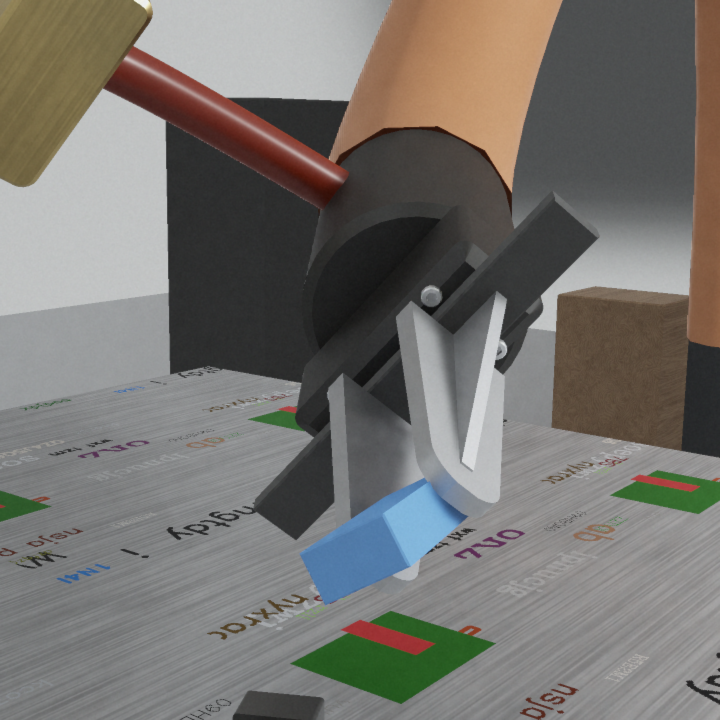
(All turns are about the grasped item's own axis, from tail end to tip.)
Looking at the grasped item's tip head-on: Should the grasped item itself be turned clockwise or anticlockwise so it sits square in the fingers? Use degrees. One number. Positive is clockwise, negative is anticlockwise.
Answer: -17

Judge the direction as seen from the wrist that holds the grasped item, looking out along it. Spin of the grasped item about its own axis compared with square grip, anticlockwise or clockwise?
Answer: anticlockwise

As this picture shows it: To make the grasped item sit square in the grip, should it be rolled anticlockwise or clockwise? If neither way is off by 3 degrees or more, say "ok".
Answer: anticlockwise

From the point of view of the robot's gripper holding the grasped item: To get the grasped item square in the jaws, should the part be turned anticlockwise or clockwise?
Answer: clockwise
